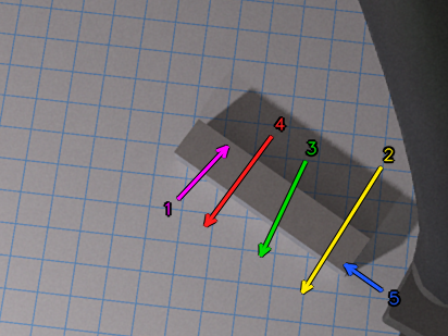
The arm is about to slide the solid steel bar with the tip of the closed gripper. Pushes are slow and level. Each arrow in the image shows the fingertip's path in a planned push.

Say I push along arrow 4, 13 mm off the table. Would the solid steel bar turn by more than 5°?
Yes
